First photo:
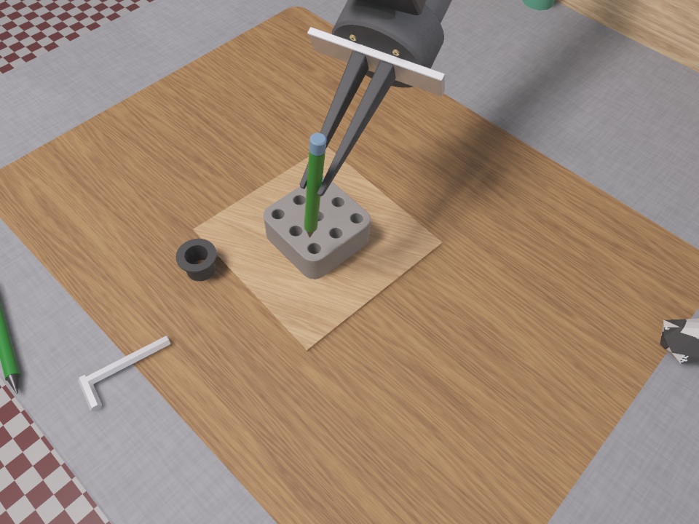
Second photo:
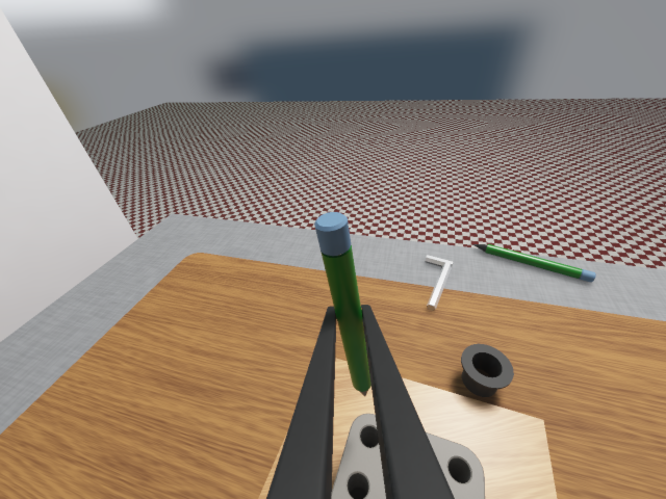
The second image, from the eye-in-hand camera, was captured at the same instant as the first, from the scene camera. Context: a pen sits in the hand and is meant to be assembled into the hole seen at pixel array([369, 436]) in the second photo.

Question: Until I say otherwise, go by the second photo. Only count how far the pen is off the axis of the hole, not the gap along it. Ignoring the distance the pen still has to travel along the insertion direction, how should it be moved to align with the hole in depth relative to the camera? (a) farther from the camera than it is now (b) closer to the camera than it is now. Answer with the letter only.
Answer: b

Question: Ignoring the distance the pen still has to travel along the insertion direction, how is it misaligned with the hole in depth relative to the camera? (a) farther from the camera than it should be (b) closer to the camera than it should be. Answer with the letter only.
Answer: a

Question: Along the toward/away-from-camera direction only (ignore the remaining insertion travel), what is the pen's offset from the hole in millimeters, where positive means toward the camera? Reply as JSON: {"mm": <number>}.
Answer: {"mm": -10.0}

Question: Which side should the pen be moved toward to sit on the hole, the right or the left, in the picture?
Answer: right

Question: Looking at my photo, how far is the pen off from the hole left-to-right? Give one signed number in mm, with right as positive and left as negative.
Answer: -3.1 mm

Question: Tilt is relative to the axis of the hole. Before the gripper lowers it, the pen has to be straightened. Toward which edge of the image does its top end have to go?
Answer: Right

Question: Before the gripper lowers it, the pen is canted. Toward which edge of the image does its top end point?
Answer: Left
